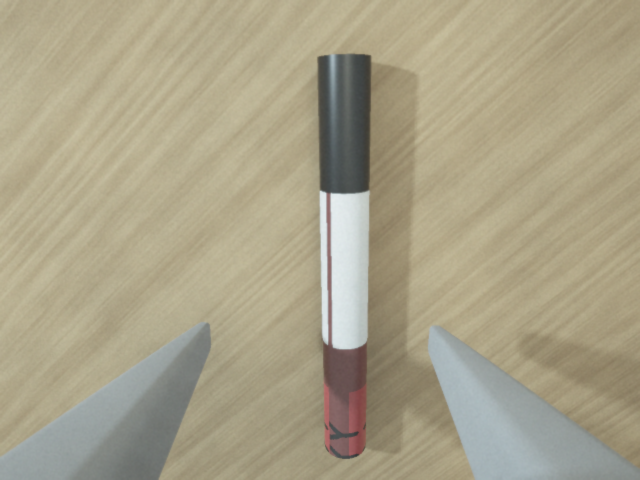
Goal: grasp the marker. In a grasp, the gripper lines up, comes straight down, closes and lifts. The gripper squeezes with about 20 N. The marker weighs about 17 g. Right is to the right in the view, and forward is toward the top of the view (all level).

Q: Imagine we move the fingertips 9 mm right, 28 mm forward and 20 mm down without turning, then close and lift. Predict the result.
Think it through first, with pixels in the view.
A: Open fingertips: [246, 230] and [448, 232]
Their height above the table: 9 mm
Way in: clear.
The fingers overlap it by 7 mm from their tips.
Width at the pads: 15 mm
Once gripped, the pads press on it about 5° from head-on.
Weight: about 17 g
Center of mass: [344, 274], 16 mm horizontally from the middle of where it's gripped
The pads can hold that.
Answer: It's held firmly, and lifts cleanly.

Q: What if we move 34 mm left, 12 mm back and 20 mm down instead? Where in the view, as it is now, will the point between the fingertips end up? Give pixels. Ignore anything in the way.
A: [224, 337]
